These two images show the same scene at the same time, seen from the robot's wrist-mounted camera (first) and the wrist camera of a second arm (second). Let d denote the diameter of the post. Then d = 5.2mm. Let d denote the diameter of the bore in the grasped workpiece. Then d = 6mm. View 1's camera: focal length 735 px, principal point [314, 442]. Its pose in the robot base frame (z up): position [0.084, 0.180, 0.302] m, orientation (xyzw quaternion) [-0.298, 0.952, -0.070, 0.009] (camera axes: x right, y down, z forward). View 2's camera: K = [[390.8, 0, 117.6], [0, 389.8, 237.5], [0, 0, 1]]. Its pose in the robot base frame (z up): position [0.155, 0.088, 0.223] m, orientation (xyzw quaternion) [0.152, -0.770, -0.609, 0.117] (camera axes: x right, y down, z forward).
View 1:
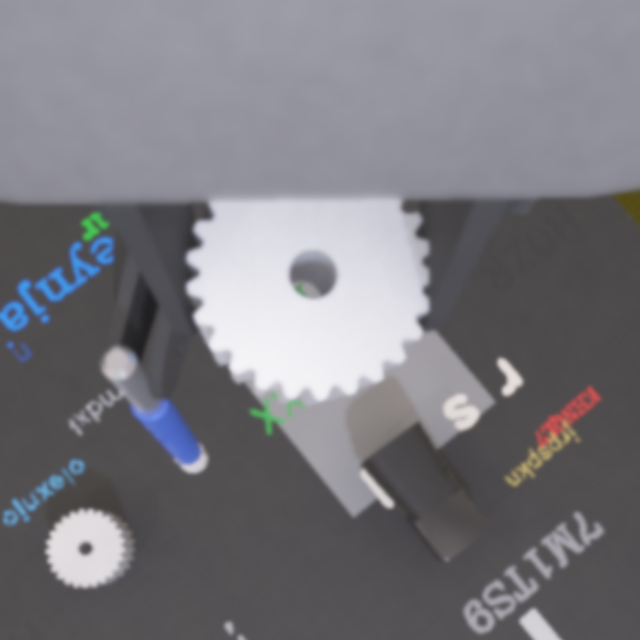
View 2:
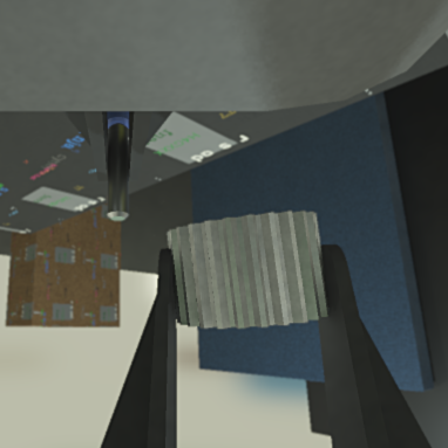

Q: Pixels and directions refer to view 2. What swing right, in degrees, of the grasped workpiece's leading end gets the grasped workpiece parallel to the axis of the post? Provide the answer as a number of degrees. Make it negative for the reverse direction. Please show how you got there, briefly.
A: Leading end at [237, 224]
10 mm back along its center line: [243, 272]
If it were straight, that would be at [241, 272]
The difference has a component of 3.7 px right
At about 5.12 px/mm, that's 3.7 / 5.12 = 0.7 mm
Its tail end leans asin(0.7 / 10) = 4° that way, so its leading end points left
=> 4
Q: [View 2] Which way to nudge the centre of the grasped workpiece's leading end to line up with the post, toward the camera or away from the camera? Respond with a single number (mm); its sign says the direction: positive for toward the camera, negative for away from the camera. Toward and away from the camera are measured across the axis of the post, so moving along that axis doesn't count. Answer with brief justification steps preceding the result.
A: View 2: leading end at [237, 224], post at [118, 218]
View 1: leading end at [300, 302], post at [116, 360]
Let g be the gap along the axis, d the offset away from view 2's camera, and s the offset to the right in view 2
s ≈ 26.4 mm
In view 2 it looks 1.2 mm out along the axis: 0.95 g + 0.32 d - 0.05 s = 1.2
In view 1 it looks -8.4 mm out along the axis: 0.36 g - 0.69 d - 0.63 s = -8.4
Solving: g = 5.7 mm, d = -9.0 mm
=> -9.0
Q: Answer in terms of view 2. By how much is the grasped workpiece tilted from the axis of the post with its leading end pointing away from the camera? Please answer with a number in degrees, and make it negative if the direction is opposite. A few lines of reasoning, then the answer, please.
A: If it were straight, the grasped workpiece would be seen about 73° from end-on
It's seen about 84° from end-on
Its tail end leans 84 - 73 = 11° away from the camera, so its leading end points toward the camera
=> -11
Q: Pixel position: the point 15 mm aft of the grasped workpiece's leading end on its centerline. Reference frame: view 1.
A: [310, 281]
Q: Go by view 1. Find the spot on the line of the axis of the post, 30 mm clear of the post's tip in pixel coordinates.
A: [53, 279]
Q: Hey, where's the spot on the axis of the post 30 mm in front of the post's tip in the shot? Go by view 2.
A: [117, 346]
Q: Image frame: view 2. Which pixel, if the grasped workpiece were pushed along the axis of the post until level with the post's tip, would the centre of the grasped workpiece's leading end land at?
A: [235, 198]
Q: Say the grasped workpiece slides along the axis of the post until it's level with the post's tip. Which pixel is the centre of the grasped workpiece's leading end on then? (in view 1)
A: [300, 316]
